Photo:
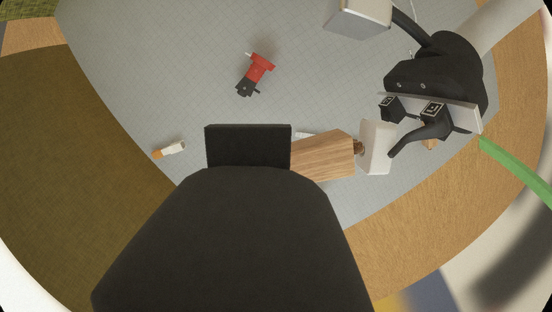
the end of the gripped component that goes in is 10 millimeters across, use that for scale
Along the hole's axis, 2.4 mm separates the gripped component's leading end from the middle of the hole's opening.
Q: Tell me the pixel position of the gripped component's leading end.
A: [361, 146]
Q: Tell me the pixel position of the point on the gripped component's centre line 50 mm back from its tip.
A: [303, 160]
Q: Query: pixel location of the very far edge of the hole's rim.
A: [358, 149]
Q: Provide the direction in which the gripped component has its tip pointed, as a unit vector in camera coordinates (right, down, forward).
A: [0.97, -0.22, -0.04]
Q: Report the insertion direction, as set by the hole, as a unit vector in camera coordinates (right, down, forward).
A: [1.00, 0.00, 0.02]
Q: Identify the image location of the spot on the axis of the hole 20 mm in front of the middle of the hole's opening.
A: [340, 149]
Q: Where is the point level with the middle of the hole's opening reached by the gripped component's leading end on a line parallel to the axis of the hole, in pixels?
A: [363, 147]
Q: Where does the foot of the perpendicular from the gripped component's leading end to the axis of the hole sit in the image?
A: [359, 149]
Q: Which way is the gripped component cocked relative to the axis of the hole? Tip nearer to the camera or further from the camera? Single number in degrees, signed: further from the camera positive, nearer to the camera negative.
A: -3
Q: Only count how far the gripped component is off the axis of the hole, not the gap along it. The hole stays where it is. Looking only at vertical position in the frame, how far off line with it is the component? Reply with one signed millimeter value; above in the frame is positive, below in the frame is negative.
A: +2.5 mm
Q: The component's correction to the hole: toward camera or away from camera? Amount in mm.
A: Away from camera, 4.1 mm.
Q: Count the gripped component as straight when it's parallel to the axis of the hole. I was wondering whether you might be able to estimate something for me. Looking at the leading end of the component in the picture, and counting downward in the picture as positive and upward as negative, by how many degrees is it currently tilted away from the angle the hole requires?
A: -13°
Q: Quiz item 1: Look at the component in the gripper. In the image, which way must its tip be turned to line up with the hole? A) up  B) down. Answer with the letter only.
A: B
